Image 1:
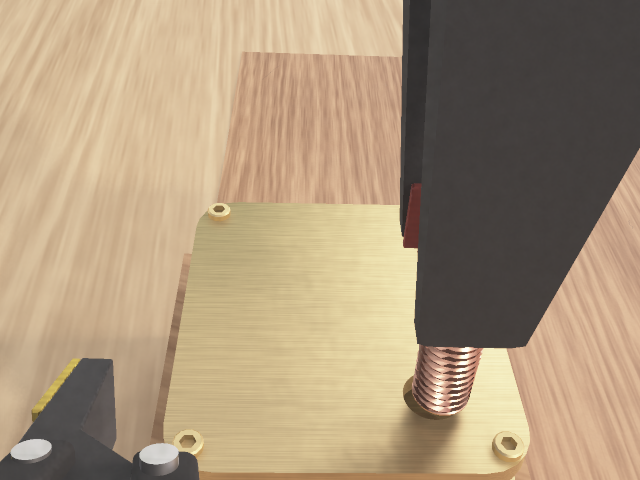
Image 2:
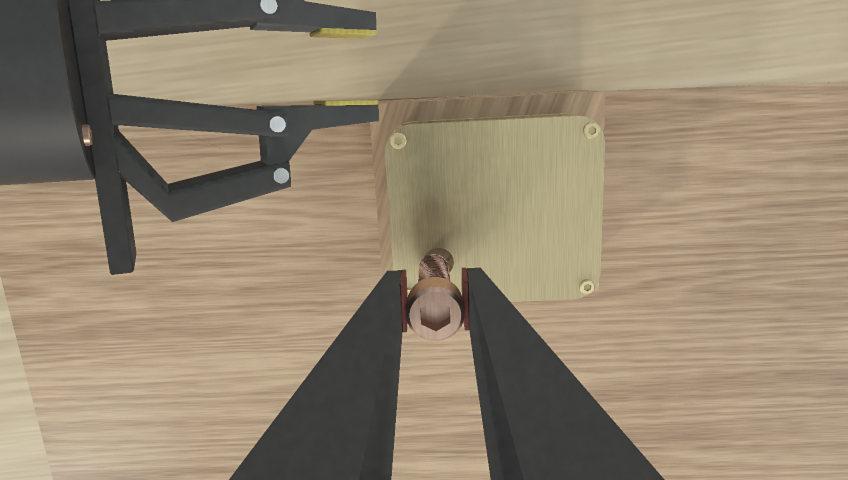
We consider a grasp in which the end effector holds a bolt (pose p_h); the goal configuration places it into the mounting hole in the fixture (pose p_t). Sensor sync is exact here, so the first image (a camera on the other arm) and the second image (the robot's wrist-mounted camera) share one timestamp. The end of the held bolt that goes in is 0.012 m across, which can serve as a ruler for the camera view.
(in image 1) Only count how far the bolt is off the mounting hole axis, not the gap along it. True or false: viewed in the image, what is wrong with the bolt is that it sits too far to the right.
True
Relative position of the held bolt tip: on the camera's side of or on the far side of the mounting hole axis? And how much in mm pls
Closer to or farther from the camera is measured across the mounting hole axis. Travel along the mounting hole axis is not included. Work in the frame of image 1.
camera's side, 2 mm
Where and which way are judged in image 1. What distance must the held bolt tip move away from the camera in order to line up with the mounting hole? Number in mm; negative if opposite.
2
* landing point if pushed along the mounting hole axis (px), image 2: (433, 264)
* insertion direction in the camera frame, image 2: [0.01, -0.28, 0.96]
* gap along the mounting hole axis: 3 mm
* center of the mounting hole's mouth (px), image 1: (432, 395)
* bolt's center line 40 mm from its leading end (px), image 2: (435, 307)
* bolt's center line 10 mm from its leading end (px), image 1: (447, 360)
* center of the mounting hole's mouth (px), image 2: (438, 262)
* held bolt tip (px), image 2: (433, 267)
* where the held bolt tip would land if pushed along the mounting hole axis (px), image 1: (437, 402)
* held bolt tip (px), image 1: (440, 393)
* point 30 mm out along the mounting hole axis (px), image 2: (440, 289)
